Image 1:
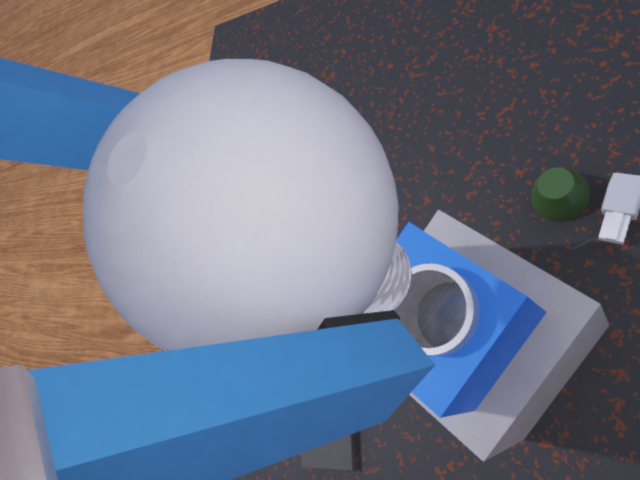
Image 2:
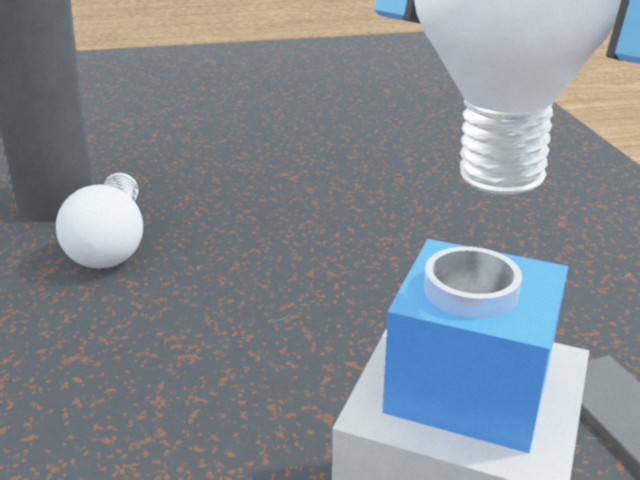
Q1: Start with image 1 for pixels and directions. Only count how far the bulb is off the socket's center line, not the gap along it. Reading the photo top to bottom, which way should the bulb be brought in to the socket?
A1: Toward the bottom
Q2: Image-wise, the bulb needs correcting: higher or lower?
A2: Lower
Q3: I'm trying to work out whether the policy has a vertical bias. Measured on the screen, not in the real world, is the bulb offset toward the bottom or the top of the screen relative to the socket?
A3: Top
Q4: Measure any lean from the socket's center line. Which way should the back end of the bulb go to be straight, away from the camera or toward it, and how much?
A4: Away from the camera, 3 degrees.
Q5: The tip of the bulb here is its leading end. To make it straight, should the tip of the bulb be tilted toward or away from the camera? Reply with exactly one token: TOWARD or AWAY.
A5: TOWARD
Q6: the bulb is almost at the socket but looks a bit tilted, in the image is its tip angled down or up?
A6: its tip is angled down.
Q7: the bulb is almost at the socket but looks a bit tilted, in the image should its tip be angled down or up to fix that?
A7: its tip should be angled up.
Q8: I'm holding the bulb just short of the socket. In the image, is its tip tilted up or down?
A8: Down
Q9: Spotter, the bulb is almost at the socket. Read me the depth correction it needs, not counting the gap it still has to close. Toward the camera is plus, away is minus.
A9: +5 mm
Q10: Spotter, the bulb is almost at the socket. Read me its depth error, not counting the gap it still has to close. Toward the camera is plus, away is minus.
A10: -5 mm
